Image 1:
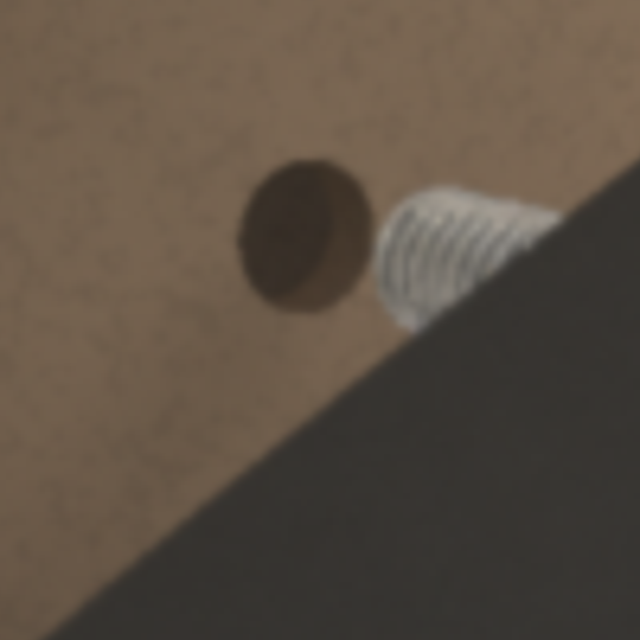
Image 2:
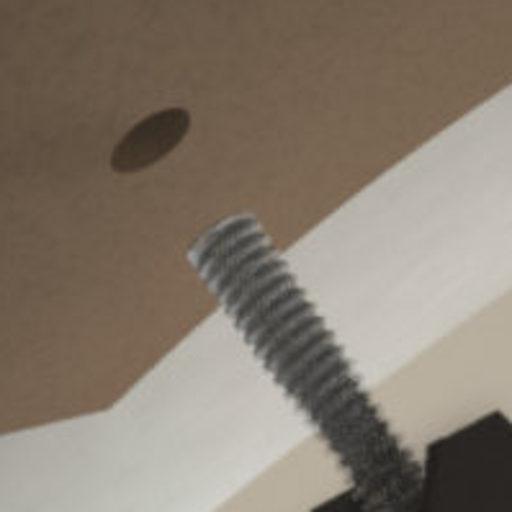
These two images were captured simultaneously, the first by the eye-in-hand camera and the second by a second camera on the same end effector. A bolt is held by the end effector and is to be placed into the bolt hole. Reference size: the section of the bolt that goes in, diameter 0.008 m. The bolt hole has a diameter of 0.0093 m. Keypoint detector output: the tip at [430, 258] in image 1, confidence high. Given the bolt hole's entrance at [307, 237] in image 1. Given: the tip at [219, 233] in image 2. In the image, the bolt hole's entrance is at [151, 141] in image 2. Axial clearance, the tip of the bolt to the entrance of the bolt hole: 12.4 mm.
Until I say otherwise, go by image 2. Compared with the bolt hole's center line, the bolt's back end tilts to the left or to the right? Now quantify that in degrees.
left, 2°
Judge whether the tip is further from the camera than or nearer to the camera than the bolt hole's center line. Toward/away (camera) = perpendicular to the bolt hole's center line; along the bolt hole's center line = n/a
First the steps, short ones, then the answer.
Image 2: tip at [219, 233], bolt hole at [151, 141]
Image 1: tip at [430, 258], bolt hole at [307, 237]
Let g be the gap along the axis, d the offset away from image 2's camera, and s the offset to the right in image 2
s ≈ -0.1 mm
In image 2 it looks 11.5 mm out along the axis: 0.87 g + 0.48 d = 11.5
In image 1 it looks -0.6 mm across the axis (down is positive): -0.52 d - 0.85 s = -0.6
Solving: g = 12.5 mm, d = 1.3 mm
Final answer: further
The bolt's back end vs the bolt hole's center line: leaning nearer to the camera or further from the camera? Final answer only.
further
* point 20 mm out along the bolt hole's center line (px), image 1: [485, 283]
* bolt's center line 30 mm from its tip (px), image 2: [393, 485]
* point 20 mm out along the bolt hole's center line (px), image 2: [261, 289]
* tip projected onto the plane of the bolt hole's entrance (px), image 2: [153, 146]
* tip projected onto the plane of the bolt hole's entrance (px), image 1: [326, 231]
